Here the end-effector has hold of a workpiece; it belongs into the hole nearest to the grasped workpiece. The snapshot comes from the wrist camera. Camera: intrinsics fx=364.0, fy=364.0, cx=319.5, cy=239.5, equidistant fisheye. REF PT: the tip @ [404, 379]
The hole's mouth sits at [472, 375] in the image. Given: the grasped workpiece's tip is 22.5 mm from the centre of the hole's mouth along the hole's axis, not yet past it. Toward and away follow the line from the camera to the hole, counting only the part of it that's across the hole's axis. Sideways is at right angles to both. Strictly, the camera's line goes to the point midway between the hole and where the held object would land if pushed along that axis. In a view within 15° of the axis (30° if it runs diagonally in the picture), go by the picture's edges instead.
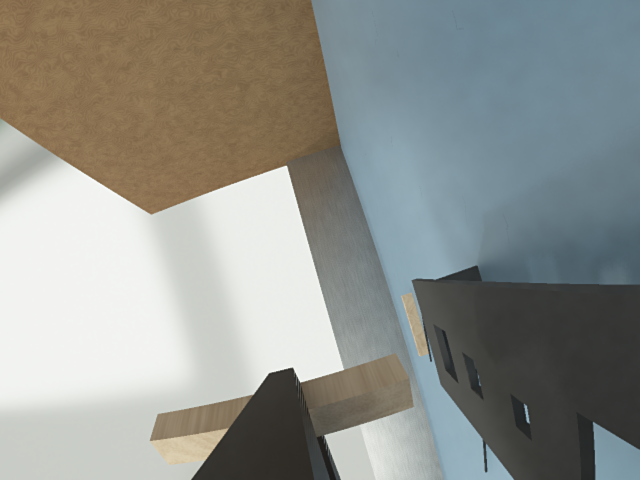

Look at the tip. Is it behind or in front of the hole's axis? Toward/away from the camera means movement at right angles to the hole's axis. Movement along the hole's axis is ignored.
in front
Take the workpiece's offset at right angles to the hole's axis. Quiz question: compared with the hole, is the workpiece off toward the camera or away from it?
Toward it
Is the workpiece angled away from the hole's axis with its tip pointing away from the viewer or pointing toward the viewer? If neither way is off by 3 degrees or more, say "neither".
away
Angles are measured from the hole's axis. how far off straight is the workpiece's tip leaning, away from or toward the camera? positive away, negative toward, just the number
+5°
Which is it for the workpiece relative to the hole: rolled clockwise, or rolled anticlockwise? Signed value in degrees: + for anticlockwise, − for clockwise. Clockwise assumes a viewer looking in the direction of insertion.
-27
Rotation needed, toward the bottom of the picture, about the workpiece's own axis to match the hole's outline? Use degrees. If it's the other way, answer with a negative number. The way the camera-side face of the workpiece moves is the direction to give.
-27
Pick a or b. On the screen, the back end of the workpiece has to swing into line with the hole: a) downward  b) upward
b
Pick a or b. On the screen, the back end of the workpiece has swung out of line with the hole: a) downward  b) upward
a
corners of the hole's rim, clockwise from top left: [462, 352], [474, 361], [483, 400], [471, 388]
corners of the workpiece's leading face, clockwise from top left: [395, 352], [409, 378], [414, 406], [401, 381]
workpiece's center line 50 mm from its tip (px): [257, 422]
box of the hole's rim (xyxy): [462, 352, 483, 400]
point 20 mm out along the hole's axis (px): [416, 395]
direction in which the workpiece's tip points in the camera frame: [0.96, -0.29, 0.04]
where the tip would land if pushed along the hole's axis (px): [469, 357]
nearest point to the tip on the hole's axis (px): [409, 397]
